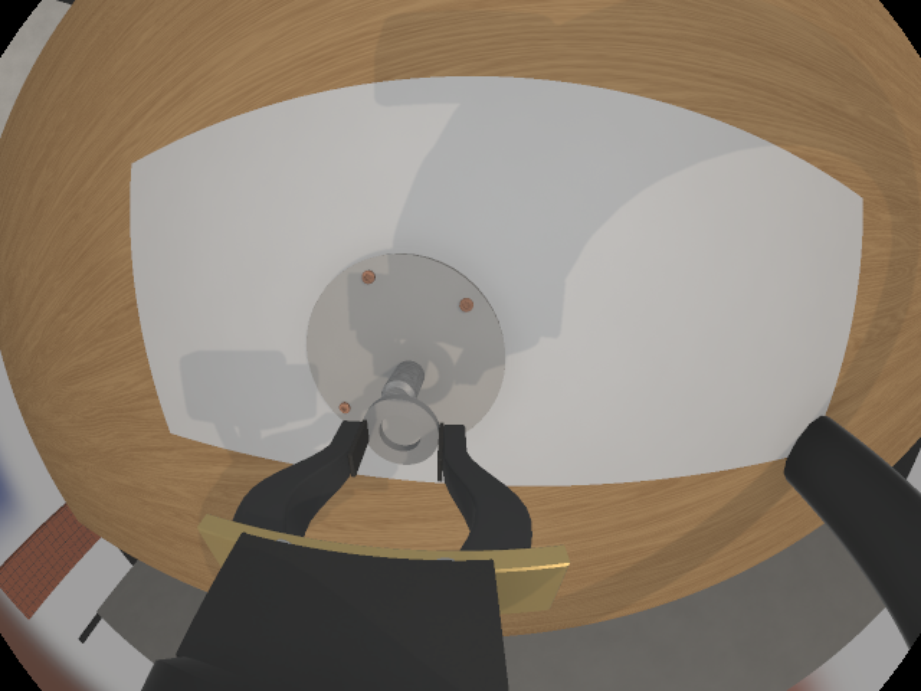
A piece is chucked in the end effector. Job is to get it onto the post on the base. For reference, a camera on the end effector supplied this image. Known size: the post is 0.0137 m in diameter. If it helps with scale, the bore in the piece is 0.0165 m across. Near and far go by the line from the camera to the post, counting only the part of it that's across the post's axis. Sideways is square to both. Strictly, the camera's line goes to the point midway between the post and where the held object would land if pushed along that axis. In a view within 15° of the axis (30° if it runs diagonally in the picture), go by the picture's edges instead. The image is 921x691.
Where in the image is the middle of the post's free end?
[397, 398]

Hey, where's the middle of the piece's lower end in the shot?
[402, 428]

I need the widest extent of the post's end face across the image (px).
25

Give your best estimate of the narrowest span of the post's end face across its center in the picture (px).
21

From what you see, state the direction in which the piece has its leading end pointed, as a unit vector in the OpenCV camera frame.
[0.07, -0.31, 0.95]

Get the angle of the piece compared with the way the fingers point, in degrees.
5

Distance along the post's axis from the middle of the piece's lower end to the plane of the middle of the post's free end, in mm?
2.1 mm

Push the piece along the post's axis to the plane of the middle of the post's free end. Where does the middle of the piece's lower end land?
[403, 425]

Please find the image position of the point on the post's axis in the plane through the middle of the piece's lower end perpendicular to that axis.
[395, 401]

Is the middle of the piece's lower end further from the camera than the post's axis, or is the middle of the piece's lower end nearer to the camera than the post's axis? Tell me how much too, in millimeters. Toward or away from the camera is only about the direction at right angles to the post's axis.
10.0 mm further
